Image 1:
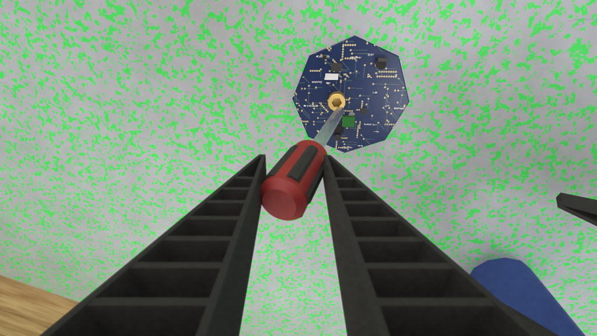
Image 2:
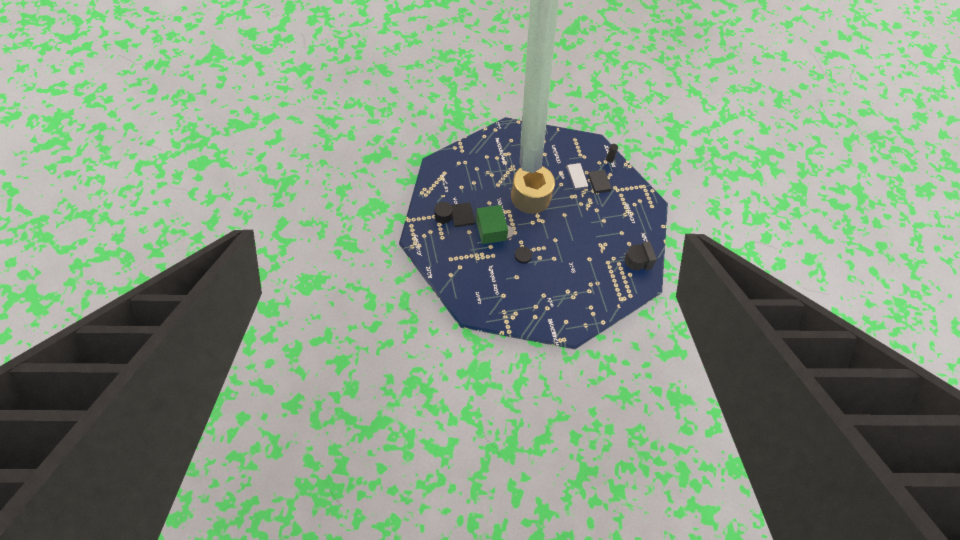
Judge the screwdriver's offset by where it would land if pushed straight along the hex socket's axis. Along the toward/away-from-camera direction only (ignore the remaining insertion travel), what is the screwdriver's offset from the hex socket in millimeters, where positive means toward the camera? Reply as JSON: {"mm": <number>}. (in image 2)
{"mm": 4.0}

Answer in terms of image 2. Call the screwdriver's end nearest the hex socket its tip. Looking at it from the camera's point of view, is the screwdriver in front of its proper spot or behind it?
front

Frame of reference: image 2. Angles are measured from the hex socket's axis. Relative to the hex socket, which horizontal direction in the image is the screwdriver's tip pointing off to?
Right

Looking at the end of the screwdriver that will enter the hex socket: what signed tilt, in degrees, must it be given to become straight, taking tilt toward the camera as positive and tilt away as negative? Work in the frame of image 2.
-9.4°

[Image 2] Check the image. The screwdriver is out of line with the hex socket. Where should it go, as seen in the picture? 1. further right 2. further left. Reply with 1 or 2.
1

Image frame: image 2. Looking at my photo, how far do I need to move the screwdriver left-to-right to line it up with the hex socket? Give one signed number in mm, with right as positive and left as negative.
+2.3 mm
